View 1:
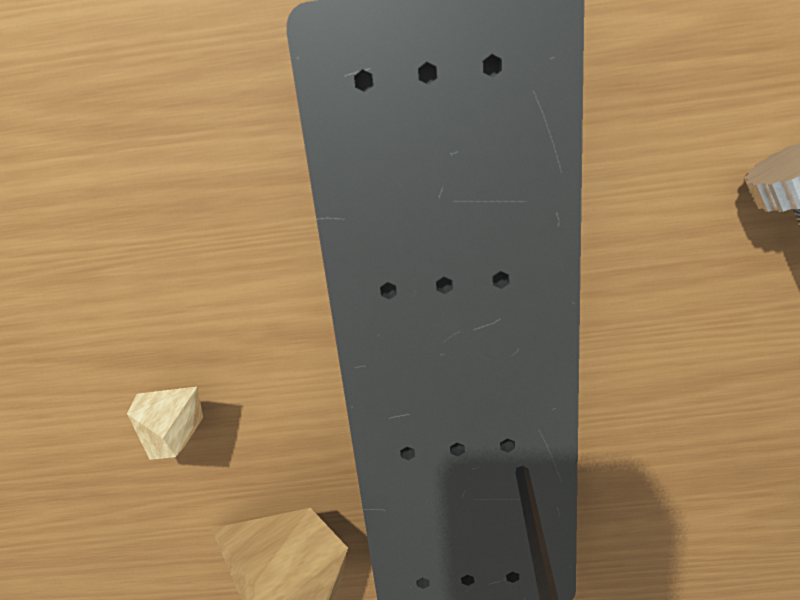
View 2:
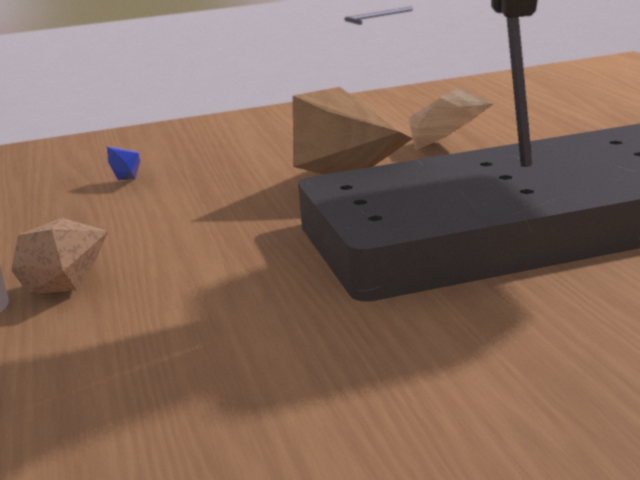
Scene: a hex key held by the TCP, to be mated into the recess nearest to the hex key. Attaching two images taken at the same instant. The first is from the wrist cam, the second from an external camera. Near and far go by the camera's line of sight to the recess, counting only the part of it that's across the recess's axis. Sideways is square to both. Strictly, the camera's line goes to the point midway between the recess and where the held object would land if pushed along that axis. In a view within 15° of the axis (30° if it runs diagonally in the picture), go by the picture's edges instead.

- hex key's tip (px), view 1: (521, 470)
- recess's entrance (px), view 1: (507, 445)
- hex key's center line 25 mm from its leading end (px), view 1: (542, 569)
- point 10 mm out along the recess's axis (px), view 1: (516, 472)
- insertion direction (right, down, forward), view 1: [0.02, -0.31, 0.95]
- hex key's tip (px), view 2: (526, 165)
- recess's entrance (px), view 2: (526, 191)
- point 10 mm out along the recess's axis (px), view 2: (527, 155)
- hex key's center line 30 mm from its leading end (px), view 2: (515, 50)
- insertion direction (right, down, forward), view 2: [0.07, 0.91, 0.40]
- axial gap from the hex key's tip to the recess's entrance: 8.0 mm
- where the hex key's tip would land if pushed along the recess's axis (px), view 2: (525, 194)
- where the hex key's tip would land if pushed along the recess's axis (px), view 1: (514, 448)

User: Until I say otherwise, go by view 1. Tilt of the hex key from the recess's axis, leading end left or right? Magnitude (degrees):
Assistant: right, 5.4°

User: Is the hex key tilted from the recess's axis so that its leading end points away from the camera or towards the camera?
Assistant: towards

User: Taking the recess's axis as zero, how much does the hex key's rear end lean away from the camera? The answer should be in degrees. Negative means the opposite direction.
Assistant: 3.6

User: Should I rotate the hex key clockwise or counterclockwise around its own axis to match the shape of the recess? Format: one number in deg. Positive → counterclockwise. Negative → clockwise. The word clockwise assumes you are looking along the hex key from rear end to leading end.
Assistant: 6.0

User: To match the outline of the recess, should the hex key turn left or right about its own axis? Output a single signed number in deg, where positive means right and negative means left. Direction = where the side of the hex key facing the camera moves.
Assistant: -6.0

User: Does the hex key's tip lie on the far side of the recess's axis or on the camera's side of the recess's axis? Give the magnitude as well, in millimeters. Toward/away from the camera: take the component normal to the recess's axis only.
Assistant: far side, 1.5 mm

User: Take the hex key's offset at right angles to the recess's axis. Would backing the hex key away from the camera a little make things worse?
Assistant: Yes

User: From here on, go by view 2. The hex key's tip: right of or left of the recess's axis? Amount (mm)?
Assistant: left, 0.2 mm

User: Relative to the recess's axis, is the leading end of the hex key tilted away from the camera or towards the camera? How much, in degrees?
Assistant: towards, 1.6°

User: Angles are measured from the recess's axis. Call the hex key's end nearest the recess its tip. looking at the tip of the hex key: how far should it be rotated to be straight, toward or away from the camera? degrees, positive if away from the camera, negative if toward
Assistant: +1.6°
